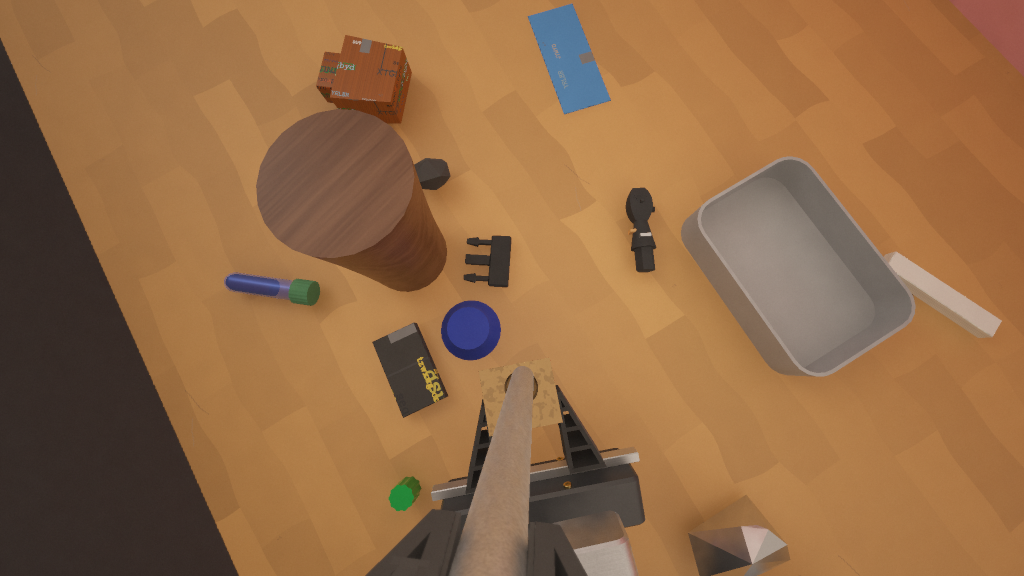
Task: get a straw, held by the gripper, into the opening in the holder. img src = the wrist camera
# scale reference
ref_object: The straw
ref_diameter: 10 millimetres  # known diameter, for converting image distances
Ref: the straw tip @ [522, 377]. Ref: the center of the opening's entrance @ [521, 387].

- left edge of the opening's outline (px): [504, 387]
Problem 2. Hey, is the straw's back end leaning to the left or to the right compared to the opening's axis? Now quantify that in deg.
2 degrees left
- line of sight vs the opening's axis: 1 degree
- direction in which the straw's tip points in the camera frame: [0.06, 0.02, 1.00]
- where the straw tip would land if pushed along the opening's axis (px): [522, 377]
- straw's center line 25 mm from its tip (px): [520, 389]
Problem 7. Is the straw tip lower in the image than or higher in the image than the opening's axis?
higher
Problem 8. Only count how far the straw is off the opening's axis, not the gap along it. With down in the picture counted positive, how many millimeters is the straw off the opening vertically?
-5.0 mm
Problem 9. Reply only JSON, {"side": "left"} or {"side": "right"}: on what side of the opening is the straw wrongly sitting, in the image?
{"side": "right"}
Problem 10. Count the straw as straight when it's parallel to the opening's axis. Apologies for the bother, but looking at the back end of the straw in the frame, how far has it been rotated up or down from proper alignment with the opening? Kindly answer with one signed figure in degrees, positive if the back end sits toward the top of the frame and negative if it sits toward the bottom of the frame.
-12°
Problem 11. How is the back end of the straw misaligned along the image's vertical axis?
Tilted down
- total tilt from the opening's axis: 12 degrees
